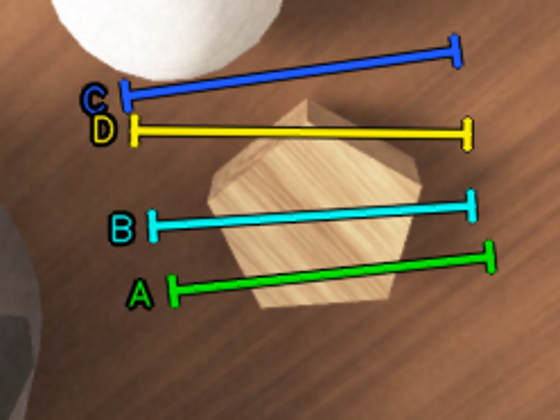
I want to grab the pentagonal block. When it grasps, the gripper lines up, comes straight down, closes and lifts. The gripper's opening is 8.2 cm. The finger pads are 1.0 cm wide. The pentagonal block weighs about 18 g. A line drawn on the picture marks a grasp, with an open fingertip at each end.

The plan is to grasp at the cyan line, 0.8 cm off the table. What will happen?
It's held firmly, and lifts cleanly.
